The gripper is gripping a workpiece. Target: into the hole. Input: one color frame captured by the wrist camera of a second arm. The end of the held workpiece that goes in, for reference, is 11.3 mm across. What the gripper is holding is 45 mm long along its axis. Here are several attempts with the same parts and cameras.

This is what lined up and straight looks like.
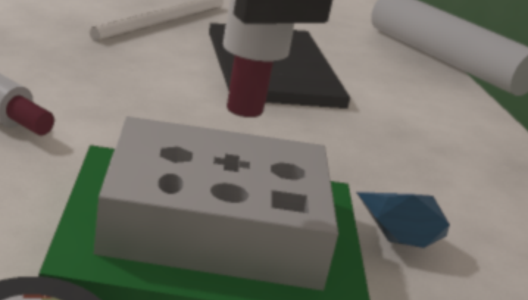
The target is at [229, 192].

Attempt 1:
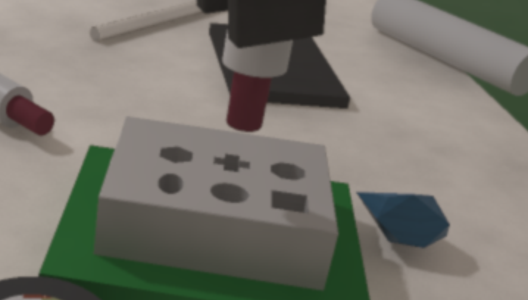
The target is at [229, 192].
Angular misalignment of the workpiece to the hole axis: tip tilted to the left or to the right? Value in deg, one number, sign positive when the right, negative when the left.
0
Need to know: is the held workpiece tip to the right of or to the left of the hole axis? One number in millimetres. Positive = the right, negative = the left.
+0.5
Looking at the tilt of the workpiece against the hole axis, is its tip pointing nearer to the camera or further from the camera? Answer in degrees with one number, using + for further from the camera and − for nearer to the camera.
0
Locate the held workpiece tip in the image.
[243, 124]
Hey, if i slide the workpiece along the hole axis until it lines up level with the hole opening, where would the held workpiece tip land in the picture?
[232, 188]
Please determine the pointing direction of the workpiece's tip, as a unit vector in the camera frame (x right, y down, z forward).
[-0.10, 0.86, 0.49]
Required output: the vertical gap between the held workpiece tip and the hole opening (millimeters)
23.0

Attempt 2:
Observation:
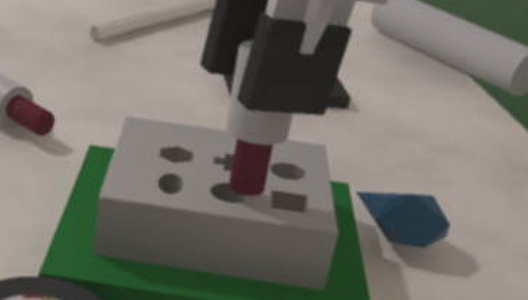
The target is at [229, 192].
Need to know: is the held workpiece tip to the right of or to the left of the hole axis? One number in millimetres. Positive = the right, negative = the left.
+4.8
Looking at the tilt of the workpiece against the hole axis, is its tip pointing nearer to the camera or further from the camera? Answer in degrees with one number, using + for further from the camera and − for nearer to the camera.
-2
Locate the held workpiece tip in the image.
[246, 187]
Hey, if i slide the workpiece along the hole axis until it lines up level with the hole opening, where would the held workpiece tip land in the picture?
[244, 196]
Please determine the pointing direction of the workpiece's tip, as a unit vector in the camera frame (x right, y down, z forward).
[-0.10, 0.88, 0.47]
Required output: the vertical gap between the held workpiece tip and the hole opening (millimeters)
3.0

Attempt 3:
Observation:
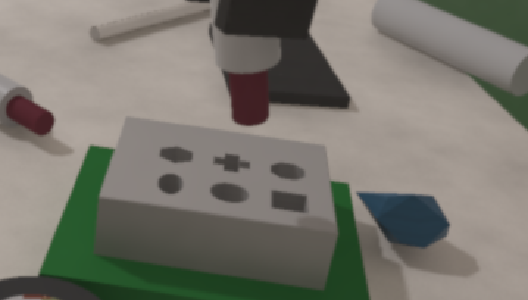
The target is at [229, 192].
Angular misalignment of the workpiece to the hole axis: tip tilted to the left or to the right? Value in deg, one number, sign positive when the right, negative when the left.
+12
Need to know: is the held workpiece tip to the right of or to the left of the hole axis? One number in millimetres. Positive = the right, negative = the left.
+2.1
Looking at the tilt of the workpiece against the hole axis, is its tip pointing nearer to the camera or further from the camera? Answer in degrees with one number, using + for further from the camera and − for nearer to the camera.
+6
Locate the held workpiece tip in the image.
[250, 117]
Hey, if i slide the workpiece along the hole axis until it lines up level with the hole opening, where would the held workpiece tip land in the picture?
[236, 191]
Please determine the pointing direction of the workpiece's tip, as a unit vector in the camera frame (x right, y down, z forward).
[0.12, 0.83, 0.55]
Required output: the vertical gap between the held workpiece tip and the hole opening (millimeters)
26.3

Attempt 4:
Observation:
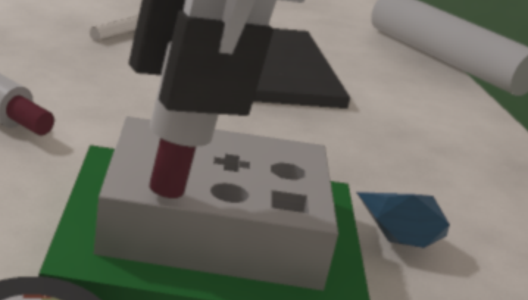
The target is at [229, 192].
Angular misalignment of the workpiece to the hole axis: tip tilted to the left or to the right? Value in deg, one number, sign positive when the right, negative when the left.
-5
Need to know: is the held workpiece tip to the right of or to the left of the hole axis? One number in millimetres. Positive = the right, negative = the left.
-19.8
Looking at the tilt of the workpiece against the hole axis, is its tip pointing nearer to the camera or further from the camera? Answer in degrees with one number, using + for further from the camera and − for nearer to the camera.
-4
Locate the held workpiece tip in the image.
[166, 190]
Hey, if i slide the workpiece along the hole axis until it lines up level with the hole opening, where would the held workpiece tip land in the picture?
[165, 197]
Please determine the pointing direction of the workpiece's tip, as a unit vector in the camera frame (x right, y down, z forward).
[-0.20, 0.88, 0.44]
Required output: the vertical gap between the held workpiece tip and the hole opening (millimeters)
2.6

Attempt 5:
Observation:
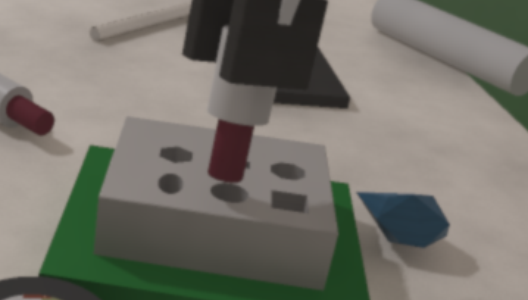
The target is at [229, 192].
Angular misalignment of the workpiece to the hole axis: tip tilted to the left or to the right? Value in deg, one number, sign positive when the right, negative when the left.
-2
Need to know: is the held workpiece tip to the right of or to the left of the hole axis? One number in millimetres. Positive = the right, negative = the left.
-2.4
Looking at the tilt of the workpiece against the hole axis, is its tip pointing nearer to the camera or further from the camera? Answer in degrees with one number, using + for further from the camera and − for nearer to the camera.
-11
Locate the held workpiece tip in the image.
[224, 176]
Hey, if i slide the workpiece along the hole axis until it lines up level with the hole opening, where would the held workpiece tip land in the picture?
[221, 195]
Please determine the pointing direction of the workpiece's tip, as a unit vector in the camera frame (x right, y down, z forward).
[-0.16, 0.93, 0.33]
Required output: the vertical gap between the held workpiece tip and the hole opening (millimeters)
6.9

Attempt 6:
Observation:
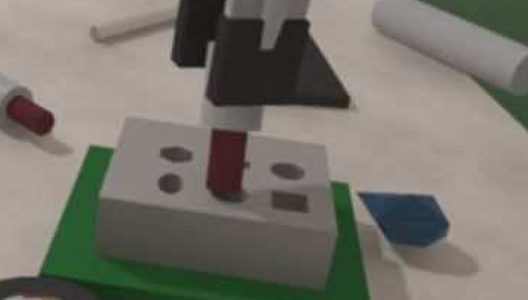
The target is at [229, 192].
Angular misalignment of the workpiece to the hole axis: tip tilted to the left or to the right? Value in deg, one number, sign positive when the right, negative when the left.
+4
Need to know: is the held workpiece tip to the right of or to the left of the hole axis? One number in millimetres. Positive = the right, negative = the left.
-2.2
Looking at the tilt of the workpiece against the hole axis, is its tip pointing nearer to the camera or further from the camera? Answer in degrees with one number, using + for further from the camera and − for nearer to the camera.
-20
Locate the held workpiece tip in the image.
[223, 189]
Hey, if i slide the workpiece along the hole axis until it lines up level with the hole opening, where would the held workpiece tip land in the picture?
[222, 195]
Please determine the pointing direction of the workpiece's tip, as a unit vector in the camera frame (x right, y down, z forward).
[-0.09, 0.98, 0.17]
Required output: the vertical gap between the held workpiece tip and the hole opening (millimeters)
2.0

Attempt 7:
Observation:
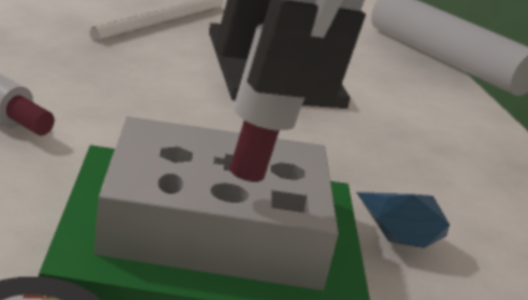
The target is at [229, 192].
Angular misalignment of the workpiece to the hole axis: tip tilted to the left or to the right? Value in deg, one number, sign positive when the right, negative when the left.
-6
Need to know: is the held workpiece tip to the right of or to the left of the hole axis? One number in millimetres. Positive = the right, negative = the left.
+4.1
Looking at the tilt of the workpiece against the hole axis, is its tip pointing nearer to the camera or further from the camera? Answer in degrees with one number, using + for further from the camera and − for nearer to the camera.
-4
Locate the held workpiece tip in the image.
[246, 173]
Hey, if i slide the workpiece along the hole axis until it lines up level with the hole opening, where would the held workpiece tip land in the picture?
[242, 197]
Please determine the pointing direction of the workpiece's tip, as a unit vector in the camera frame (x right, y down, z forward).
[-0.22, 0.87, 0.45]
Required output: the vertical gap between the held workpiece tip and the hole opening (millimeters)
8.6
